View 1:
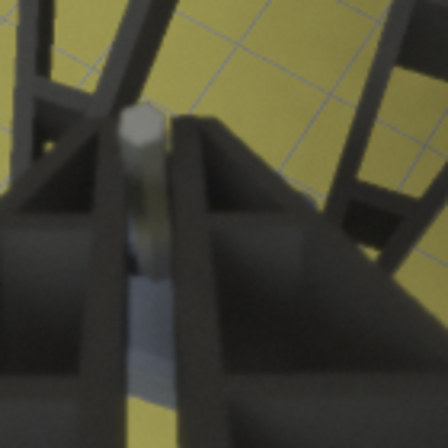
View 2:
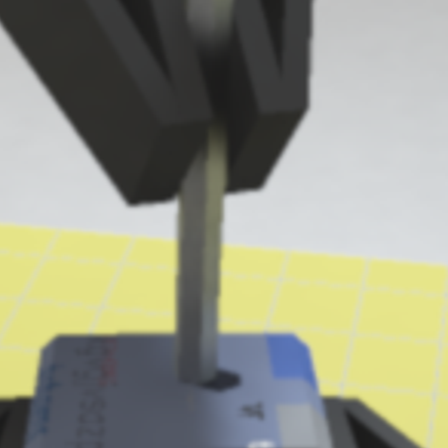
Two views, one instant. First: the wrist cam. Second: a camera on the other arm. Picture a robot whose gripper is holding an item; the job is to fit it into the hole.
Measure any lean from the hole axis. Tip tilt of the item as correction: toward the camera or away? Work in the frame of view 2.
As correction, the tip should be tilted 2° away from the camera.
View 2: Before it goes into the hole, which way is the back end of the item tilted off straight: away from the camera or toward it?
The back end is tilted 2° away from the camera.
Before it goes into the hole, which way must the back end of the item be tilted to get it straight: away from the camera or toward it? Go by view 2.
The back end must be tilted 2° toward the camera.
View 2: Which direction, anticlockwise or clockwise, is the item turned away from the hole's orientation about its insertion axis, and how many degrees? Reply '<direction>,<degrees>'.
anticlockwise,11
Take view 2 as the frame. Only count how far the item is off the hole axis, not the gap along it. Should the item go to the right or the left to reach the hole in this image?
The right
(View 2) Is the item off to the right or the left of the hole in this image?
The left
